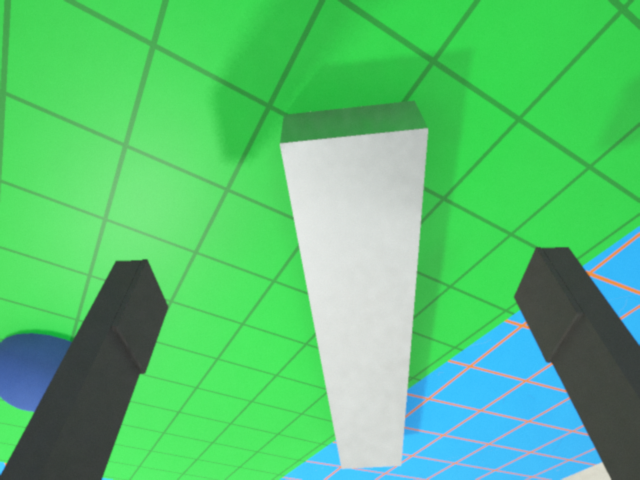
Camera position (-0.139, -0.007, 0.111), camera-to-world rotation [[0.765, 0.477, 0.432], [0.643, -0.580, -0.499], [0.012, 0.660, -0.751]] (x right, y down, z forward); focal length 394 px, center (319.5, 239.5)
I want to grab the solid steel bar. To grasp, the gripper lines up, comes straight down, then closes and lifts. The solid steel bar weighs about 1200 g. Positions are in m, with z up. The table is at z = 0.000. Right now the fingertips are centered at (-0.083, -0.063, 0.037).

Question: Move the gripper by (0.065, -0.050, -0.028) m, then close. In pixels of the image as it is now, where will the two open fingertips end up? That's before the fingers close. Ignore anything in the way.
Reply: (261, 356) and (477, 350)

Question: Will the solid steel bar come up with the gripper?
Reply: Yes.
